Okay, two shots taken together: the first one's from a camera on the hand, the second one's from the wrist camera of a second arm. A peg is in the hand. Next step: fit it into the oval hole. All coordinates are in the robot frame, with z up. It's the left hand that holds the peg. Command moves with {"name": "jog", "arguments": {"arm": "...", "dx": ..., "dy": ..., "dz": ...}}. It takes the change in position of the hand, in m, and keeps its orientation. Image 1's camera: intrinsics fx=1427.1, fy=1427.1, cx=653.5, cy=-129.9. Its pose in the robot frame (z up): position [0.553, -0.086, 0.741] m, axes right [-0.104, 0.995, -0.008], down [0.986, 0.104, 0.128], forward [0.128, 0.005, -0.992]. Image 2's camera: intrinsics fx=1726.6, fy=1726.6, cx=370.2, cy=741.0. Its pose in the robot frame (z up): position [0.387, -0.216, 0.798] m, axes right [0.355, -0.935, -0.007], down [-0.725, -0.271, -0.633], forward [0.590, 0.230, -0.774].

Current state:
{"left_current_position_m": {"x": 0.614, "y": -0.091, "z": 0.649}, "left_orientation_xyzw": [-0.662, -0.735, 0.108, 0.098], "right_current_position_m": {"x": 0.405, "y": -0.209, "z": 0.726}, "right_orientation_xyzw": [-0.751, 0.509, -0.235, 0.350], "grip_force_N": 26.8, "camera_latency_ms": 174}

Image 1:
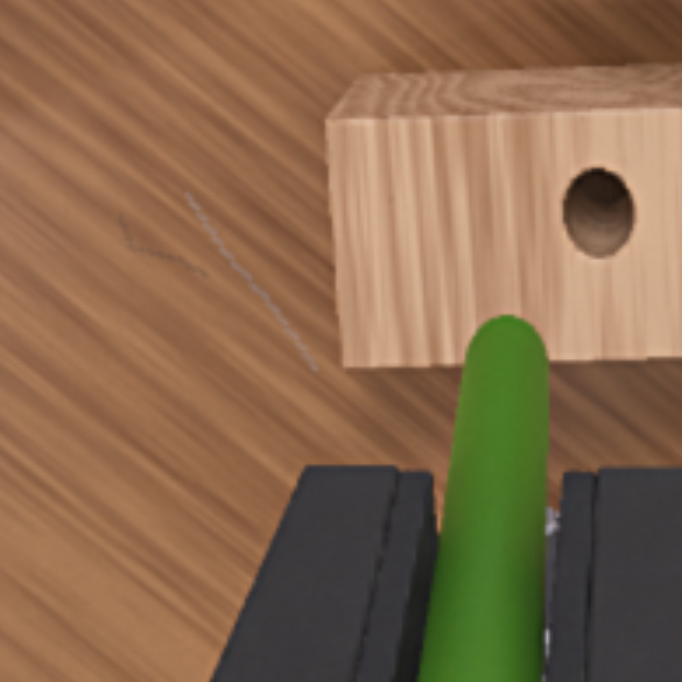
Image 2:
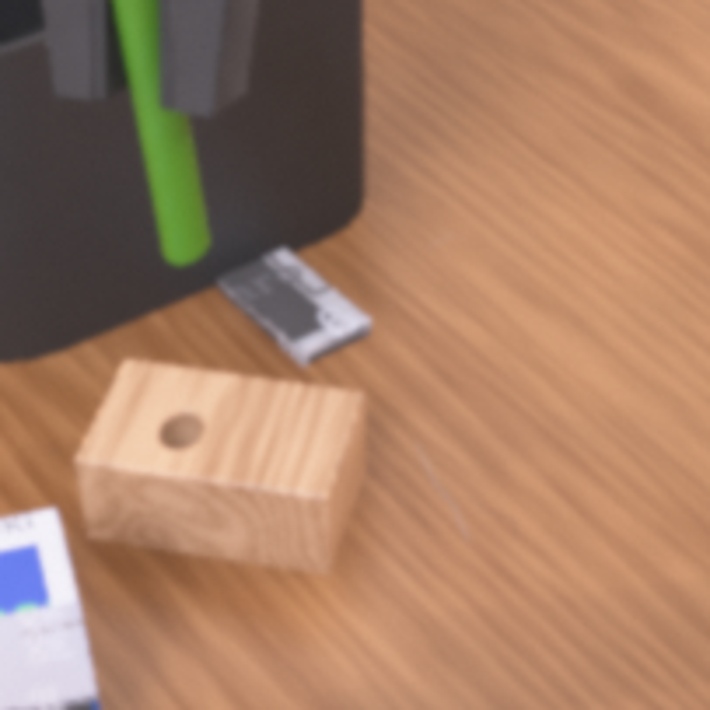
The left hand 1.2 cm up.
{"name": "jog", "arguments": {"arm": "left", "dx": 0.000, "dy": 0.000, "dz": 0.012}}
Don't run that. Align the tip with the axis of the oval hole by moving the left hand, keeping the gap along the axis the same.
{"name": "jog", "arguments": {"arm": "left", "dx": 0.002, "dy": 0.006, "dz": 0.000}}
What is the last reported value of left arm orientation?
[-0.662, -0.735, 0.108, 0.098]
